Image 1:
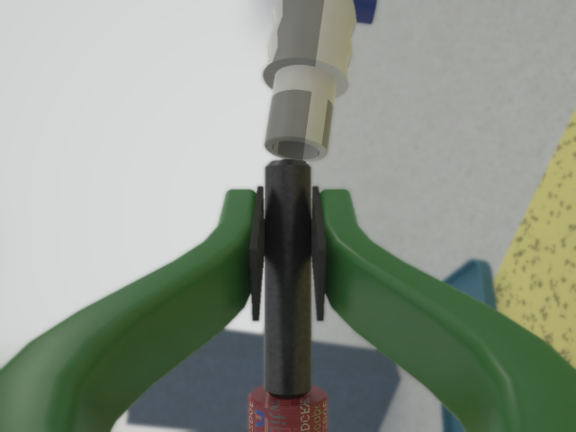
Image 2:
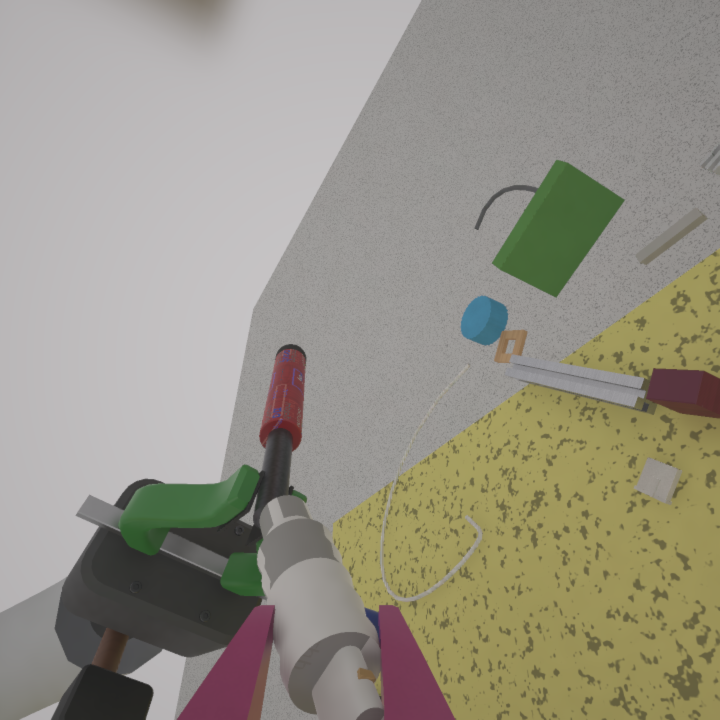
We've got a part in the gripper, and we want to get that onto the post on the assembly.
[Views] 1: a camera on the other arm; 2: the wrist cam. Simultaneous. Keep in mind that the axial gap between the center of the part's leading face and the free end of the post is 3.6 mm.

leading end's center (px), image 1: (295, 150)
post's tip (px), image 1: (287, 161)
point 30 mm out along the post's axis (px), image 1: (287, 35)
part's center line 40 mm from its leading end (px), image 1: (315, 11)
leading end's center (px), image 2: (284, 517)
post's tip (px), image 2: (269, 521)
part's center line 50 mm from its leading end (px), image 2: (323, 635)
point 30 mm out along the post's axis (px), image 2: (259, 594)
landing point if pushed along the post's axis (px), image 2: (285, 509)
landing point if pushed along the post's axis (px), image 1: (295, 164)
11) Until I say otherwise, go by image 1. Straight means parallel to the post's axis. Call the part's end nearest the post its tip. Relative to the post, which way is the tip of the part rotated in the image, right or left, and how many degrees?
Left, 7.7 degrees
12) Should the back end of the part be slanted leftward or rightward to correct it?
It should be slanted leftward.
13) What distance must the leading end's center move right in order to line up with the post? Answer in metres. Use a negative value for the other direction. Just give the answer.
-0.002
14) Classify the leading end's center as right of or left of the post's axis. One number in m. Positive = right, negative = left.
0.002
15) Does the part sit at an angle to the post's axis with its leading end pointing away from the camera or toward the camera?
toward
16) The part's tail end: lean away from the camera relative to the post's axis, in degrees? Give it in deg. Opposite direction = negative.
13.5
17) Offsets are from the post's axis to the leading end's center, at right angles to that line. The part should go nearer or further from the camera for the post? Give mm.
Nearer, 7 mm.
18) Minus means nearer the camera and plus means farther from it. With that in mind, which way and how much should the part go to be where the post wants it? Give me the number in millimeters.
-7 mm
